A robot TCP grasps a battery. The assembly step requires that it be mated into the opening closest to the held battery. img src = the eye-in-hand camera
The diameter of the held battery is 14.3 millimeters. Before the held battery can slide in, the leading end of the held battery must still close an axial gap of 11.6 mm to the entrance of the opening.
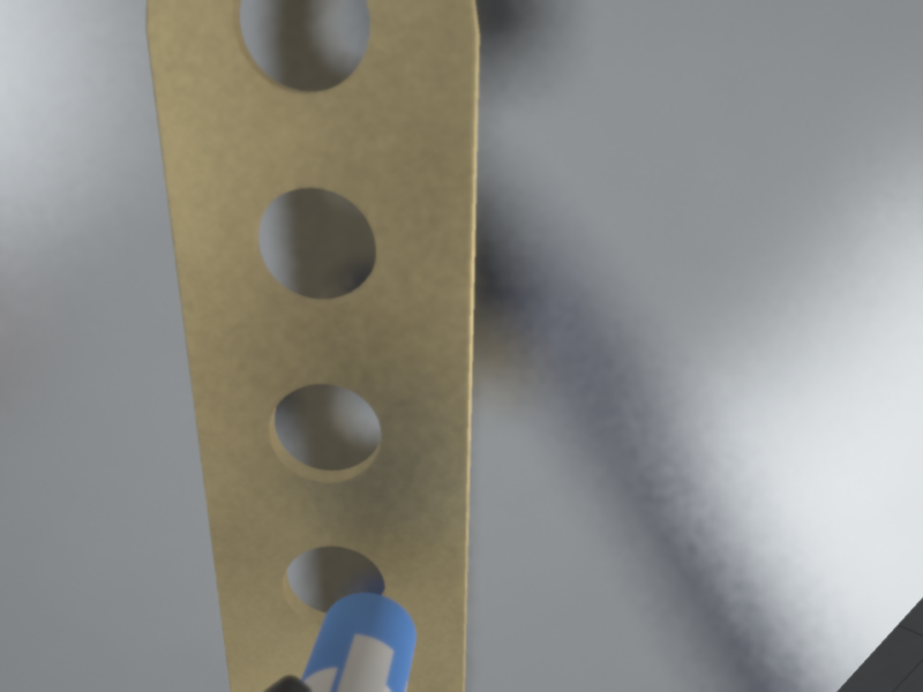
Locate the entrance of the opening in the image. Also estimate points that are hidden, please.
(334, 588)

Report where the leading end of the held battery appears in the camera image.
(369, 631)

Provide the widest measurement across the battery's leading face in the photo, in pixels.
94

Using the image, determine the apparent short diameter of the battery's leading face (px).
77

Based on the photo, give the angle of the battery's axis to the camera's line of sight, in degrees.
39

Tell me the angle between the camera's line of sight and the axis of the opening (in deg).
40

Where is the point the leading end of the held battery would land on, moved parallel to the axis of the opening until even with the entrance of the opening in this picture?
(377, 581)

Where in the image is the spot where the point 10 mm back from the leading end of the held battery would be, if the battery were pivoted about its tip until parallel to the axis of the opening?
(361, 682)

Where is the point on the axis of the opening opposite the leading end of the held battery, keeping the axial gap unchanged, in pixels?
(322, 638)

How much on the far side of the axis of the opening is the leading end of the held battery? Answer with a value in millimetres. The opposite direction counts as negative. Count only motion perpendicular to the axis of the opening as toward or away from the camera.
-2.8

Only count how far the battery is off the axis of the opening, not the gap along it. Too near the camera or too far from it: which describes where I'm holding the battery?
Too near the camera.

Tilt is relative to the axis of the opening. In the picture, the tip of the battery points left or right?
right
